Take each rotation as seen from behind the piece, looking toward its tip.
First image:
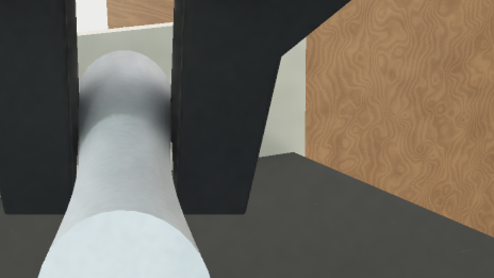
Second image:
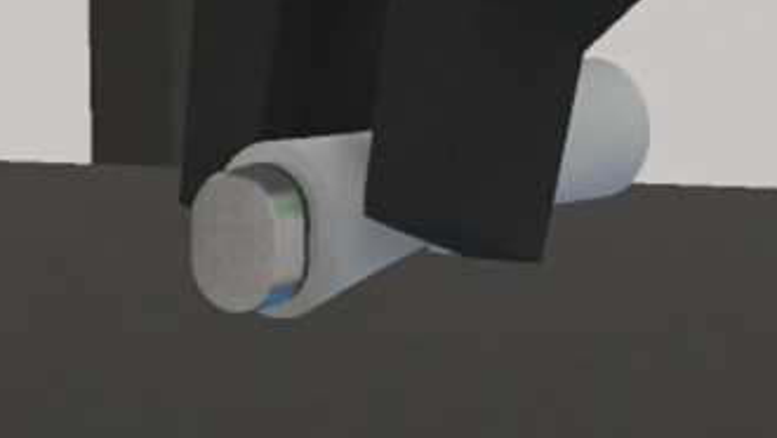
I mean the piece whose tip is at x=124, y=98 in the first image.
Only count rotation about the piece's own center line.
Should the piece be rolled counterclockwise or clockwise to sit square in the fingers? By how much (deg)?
Clockwise, 3.7°
